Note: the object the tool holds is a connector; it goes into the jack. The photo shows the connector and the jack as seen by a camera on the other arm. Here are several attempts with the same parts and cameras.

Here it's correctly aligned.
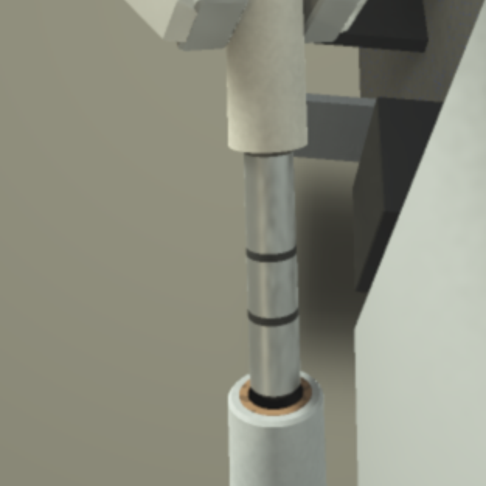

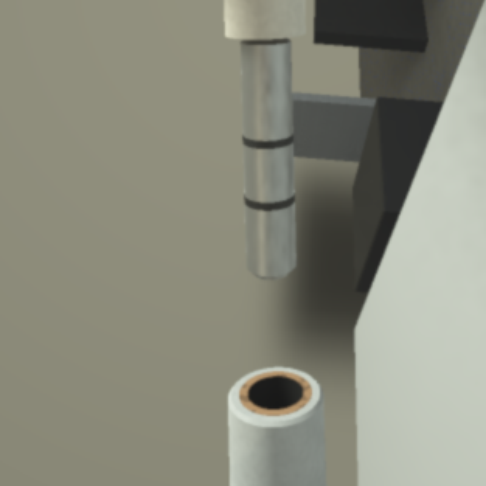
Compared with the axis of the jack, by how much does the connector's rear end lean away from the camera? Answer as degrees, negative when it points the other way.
-5
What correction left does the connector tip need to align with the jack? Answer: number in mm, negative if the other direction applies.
-0.1
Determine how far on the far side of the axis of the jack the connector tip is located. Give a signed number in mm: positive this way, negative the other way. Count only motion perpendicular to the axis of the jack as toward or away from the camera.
0.1
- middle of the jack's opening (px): (275, 392)

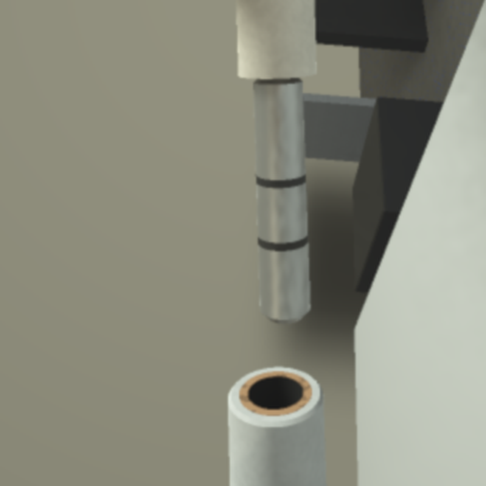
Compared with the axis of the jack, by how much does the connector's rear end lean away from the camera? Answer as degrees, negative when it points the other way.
0
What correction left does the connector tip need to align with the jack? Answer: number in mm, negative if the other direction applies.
1.5
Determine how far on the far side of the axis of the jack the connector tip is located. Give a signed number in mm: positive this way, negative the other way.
0.2
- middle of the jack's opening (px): (275, 392)

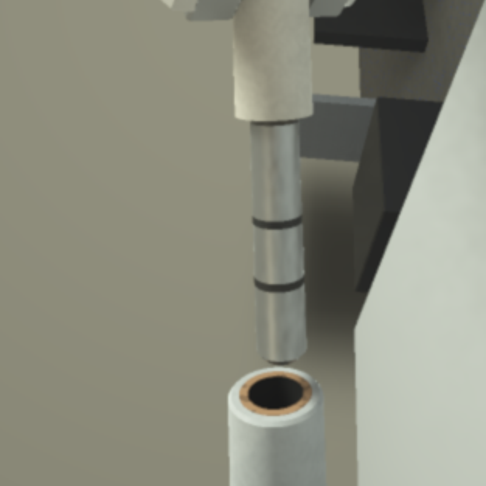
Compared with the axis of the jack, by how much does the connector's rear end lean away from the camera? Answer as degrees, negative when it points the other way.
0
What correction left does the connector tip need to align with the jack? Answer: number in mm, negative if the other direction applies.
0.9
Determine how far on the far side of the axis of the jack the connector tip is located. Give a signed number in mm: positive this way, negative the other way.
0.8
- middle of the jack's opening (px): (275, 392)

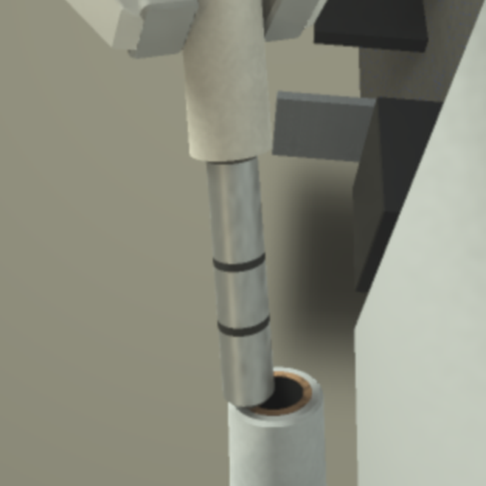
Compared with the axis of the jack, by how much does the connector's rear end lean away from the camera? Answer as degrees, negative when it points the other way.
-3
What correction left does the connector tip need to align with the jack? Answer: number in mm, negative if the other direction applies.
-3.2
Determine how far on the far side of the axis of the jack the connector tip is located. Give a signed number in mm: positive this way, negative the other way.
-1.7
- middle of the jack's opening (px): (275, 392)

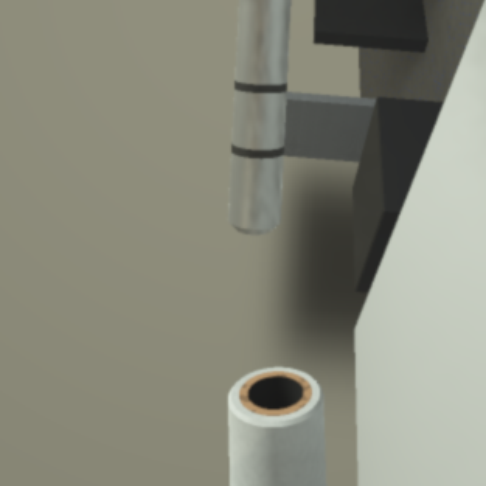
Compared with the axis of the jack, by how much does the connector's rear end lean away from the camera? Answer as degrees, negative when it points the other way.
-1
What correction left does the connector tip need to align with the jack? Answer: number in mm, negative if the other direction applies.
-2.1
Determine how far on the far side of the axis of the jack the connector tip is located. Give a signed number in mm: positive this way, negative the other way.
-4.1
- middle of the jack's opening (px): (275, 392)

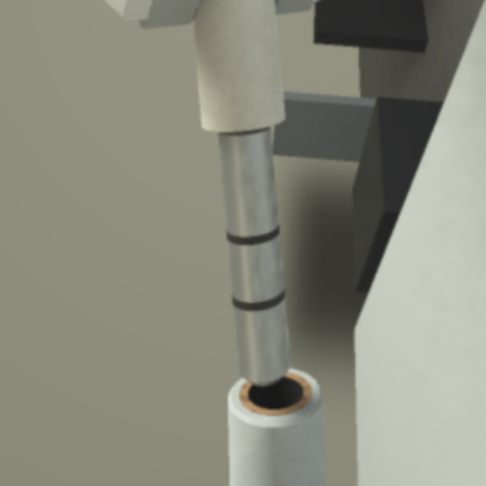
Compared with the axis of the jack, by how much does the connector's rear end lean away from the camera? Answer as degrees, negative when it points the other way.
-2
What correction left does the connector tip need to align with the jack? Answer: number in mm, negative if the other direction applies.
-1.2
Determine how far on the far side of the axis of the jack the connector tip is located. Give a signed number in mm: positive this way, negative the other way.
-3.4
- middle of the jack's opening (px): (275, 392)

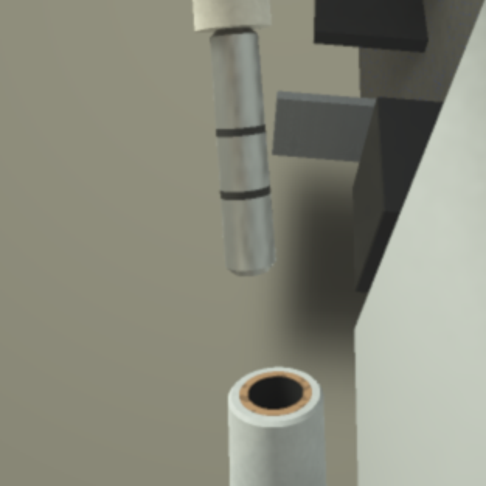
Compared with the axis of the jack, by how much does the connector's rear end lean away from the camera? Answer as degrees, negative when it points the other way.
6
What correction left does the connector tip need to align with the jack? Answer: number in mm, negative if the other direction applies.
-2.6
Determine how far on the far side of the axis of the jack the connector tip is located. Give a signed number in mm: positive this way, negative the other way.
-1.2
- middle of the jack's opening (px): (275, 392)
